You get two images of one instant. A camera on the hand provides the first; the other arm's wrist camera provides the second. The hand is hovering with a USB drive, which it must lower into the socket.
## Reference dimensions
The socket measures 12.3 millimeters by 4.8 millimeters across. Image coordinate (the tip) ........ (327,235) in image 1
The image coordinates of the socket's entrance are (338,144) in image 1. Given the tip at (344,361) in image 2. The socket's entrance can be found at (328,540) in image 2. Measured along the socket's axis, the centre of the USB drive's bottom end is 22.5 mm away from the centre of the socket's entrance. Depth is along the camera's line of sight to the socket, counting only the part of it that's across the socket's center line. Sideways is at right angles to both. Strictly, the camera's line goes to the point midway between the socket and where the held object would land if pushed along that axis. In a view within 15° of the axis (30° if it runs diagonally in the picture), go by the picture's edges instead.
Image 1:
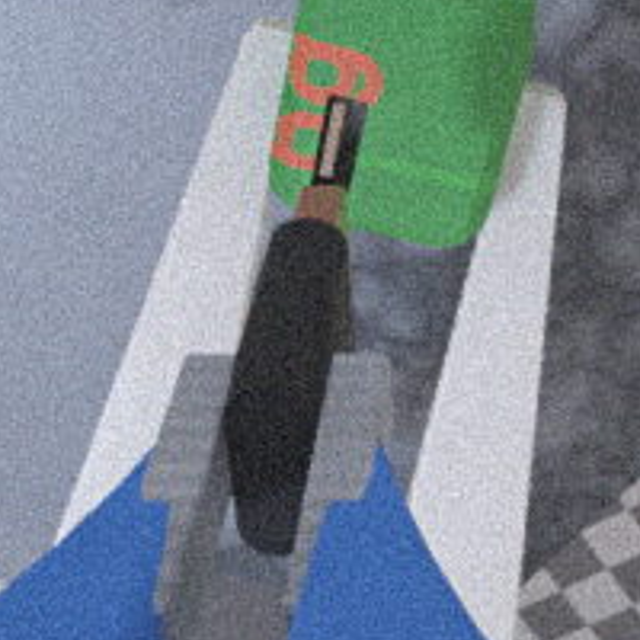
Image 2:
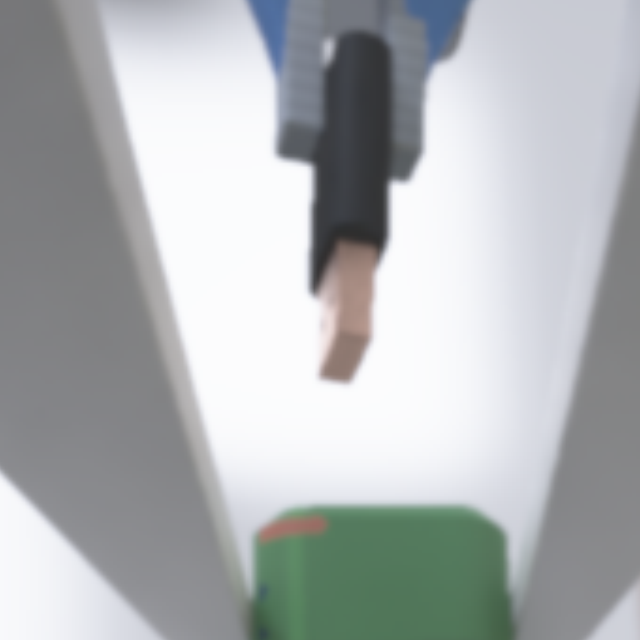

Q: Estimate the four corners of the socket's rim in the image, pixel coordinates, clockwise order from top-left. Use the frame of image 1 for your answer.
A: (328,93), (369,102), (348,195), (309,185)
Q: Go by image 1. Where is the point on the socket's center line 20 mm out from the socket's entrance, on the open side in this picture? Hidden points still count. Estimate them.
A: (311,220)
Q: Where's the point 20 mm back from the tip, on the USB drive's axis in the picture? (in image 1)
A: (303,343)
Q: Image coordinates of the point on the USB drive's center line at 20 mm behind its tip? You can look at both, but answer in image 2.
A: (348,211)
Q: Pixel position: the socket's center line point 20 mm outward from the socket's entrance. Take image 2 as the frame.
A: (326,380)
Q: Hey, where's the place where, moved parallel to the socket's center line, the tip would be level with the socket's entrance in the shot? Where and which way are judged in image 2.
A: (347,539)
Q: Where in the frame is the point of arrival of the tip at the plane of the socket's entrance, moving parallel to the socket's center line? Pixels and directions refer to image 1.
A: (356,149)
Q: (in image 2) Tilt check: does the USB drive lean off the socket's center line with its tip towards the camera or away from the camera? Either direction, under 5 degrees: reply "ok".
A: ok
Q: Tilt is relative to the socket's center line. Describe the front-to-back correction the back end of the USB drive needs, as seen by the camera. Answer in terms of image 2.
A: Leaning away from the camera
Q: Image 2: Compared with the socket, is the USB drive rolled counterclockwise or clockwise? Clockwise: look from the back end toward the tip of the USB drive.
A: counterclockwise
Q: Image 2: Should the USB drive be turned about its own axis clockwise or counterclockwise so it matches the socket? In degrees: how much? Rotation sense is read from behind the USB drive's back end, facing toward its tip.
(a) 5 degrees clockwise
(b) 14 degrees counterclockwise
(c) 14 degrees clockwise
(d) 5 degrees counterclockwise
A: c
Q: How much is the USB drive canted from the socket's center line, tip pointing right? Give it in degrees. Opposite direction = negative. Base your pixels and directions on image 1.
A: -3
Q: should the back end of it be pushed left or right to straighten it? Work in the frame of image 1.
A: left
